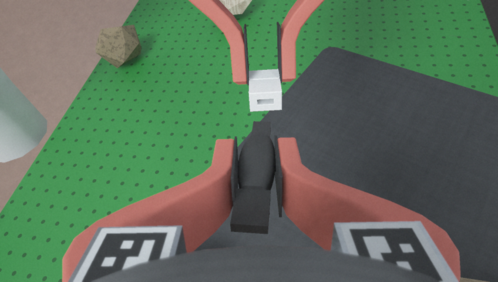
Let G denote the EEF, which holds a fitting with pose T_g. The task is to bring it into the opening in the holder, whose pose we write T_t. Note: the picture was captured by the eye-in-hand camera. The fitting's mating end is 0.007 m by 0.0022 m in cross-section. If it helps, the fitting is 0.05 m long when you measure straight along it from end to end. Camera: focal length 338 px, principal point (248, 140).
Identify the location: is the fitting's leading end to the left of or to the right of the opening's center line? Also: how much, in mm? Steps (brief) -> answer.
Tip at (262, 123), opening at (265, 102)
Gap along the axis ≈ 17.9 mm
Pushed straight in, it lands at (261, 100)
Its miss has a component of 4.5 px to the left
Scale that way ≈ 2.28 px/mm
Offset = 4.5 / 2.28 = 2.0 mm
So: 2.0 mm left
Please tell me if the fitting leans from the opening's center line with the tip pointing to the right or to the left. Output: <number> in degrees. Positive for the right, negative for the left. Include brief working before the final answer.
Tip at (262, 123)
30 mm back along its center line: (255, 178)
If it were straight, that would be at (264, 174)
The difference has a component of 9.8 px to the left
At about 3.07 px/mm, that's 9.8 / 3.07 = 3.2 mm
Its back end leans asin(3.2 / 30) = 6° that way, so its tip points to the right
So: 6
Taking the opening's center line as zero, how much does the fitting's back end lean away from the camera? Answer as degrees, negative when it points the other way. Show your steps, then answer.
If it were straight, the fitting would be seen about 34° from end-on
It's seen about 37° from end-on
Its back end leans 37 - 34 = 3° further from the camera, so its tip points nearer to the camera
So: 3
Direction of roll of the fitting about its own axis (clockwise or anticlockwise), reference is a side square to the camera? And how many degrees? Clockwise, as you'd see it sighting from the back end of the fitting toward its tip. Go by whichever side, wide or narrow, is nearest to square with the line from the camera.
6° anticlockwise
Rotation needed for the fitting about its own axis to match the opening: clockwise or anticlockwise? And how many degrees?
2° anticlockwise
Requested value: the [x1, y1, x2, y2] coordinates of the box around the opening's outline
[257, 99, 274, 104]
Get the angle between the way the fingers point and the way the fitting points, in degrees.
12
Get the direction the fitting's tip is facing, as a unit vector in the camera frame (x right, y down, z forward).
[0.10, -0.64, 0.76]
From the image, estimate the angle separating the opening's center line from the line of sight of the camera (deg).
30
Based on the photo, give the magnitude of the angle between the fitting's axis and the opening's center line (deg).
7
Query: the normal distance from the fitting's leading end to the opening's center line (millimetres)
2.1
